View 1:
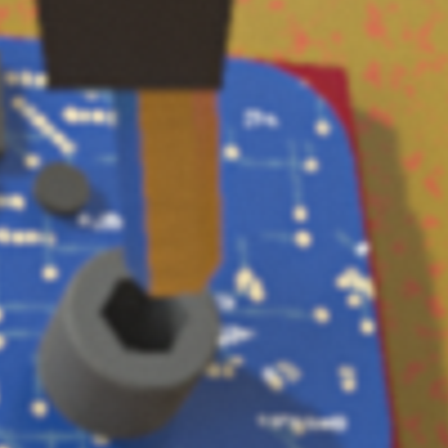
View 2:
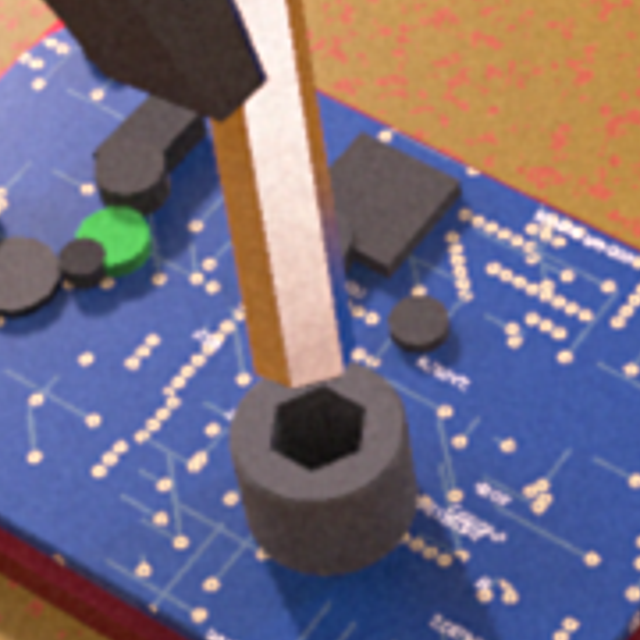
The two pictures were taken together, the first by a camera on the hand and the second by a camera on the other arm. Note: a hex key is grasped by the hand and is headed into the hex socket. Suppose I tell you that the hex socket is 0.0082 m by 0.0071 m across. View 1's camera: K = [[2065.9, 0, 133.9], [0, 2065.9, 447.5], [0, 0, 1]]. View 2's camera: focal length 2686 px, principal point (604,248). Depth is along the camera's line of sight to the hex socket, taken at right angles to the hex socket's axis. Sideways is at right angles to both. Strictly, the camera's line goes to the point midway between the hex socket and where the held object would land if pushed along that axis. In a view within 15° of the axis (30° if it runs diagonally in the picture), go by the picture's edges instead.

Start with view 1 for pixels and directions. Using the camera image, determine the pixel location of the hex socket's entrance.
(145,315)

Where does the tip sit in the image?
(173,268)

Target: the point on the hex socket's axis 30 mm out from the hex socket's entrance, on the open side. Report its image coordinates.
(258,128)

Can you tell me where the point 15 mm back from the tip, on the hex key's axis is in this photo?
(166,127)

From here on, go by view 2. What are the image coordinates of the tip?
(306,366)

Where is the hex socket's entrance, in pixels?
(317,428)

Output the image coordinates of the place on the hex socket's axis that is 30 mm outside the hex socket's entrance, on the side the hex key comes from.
(271,186)

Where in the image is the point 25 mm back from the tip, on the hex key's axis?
(256,63)

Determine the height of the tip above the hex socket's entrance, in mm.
8 mm

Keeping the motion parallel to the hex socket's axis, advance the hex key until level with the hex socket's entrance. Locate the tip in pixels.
(318,428)

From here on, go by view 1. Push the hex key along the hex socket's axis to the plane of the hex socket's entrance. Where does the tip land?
(145,315)

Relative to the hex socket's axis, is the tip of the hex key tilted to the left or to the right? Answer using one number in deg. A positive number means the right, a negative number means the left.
24

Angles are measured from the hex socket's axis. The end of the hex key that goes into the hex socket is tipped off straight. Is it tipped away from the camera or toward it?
toward

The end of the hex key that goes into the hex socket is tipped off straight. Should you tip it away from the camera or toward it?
away

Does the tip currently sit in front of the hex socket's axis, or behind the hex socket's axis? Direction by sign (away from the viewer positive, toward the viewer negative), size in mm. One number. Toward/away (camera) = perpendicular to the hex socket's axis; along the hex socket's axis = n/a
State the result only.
0

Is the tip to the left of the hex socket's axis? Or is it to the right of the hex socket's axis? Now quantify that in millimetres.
0 mm

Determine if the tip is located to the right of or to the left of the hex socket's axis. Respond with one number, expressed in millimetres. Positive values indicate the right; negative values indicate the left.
0

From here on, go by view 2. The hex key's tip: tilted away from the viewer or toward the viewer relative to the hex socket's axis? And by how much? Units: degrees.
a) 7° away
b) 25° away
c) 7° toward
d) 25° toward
d

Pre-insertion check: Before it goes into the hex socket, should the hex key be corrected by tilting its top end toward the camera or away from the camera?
Its top end should be tilted 25° toward the camera.
